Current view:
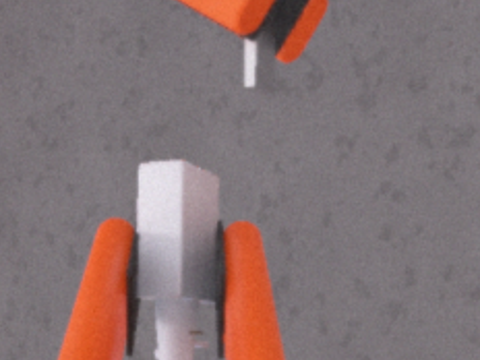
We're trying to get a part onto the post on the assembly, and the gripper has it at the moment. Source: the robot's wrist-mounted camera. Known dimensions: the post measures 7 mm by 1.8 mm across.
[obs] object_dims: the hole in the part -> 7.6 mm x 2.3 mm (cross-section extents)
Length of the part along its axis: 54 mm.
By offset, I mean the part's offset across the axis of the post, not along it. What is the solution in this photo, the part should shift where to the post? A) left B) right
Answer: B

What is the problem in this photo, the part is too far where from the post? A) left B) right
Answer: A

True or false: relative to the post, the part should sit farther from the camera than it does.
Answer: False

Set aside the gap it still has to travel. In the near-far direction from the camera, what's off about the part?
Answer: It's too far from the camera.
